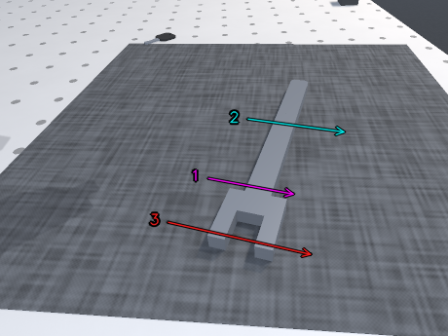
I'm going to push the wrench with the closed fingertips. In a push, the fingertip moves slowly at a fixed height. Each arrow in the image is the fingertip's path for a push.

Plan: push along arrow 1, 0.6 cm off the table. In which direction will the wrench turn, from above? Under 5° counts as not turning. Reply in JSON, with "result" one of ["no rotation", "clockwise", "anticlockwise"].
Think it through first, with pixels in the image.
The push goes from (208, 178) to (293, 194).
In the image, it goes mostly right.
The center of mass is at (275, 149).
The push's line passes below the center of mass.
Pushing right, below the center of mass, turns it counterclockwise.
Answer: {"result": "anticlockwise"}
